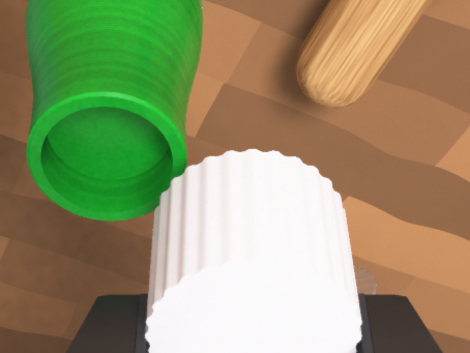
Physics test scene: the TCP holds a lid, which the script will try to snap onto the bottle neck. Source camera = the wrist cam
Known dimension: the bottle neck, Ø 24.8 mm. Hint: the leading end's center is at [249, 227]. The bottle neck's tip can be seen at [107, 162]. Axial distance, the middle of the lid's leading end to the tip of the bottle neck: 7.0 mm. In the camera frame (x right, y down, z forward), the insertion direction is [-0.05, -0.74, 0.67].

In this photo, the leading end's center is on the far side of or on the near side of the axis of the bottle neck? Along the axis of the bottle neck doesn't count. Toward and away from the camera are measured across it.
Far side
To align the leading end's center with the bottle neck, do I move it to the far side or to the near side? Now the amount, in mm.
7.9 mm to the near side
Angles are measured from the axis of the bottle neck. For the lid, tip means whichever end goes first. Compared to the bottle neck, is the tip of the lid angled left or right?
Right.
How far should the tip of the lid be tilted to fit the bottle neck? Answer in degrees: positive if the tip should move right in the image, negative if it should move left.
-3°
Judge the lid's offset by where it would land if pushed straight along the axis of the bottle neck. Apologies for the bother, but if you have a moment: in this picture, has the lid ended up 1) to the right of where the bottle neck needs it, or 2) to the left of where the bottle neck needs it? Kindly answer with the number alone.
1
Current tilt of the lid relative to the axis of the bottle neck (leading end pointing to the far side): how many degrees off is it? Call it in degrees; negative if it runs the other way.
0
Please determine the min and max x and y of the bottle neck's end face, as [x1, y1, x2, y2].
[29, 96, 183, 220]
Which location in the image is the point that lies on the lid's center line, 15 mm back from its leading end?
[251, 296]
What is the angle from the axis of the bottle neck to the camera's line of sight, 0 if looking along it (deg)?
37
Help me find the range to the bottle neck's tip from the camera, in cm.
13.9 cm
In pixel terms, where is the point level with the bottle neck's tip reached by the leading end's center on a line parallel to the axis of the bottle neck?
[246, 198]
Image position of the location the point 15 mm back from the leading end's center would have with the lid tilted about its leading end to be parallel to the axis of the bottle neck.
[256, 296]
